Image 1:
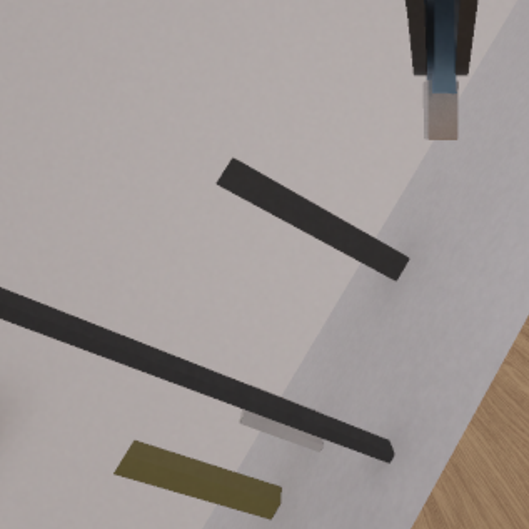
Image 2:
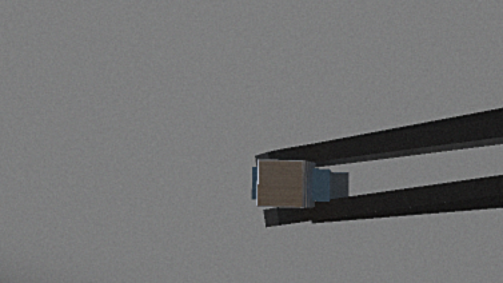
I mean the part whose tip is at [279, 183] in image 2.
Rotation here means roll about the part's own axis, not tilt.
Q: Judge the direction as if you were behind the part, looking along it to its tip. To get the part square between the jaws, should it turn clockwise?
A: Yes

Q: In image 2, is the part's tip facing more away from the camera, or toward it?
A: Toward
